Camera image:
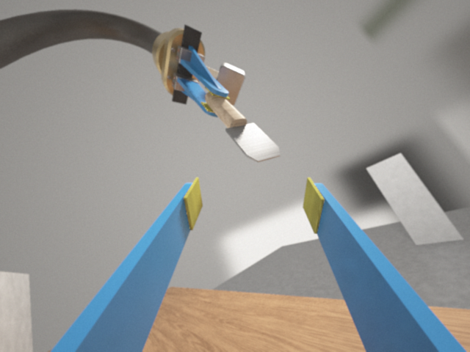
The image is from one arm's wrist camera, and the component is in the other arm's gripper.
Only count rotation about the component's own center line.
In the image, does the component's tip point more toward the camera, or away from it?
Toward

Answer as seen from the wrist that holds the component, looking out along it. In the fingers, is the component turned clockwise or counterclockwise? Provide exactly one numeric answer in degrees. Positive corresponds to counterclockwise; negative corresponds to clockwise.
-19

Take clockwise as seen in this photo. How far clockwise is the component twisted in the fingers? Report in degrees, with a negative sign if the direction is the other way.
-19

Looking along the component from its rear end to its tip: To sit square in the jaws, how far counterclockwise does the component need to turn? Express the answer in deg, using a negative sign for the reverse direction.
+19

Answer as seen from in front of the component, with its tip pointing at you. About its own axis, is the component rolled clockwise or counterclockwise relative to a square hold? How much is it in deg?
Counterclockwise, 19°
